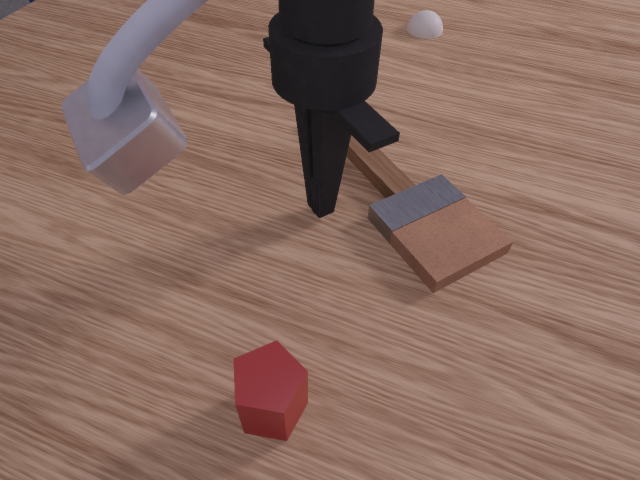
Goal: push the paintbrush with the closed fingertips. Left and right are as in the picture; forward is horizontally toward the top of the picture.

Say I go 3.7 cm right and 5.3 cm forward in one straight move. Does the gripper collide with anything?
Yes
